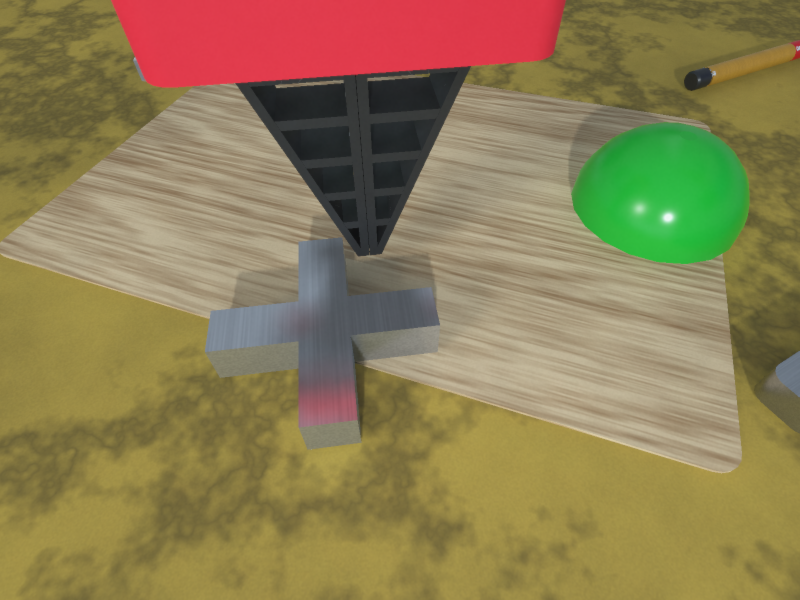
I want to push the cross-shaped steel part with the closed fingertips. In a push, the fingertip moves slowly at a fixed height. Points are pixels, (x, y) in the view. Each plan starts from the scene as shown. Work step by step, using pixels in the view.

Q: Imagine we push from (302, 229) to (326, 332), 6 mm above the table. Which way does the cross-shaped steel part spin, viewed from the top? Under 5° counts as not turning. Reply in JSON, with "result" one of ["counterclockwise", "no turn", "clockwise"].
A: Center of mass: (326, 331)
The line of the push goes through the center of mass.
That leaves almost no lever to turn it.
Answer: {"result": "no turn"}

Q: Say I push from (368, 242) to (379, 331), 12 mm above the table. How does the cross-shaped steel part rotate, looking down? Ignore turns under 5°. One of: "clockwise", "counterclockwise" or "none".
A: Center of mass: (326, 331)
Looking along the push, its line passes 18 mm left of the center of mass.
Pushing on the left turns it clockwise.
Answer: clockwise

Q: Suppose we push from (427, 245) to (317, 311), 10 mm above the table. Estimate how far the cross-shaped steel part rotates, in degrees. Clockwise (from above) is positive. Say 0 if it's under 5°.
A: Center of mass: (326, 331)
Looking along the push, its line passes 8 mm right of the center of mass.
Pushing on the right turns it counterclockwise.
Answer: -14
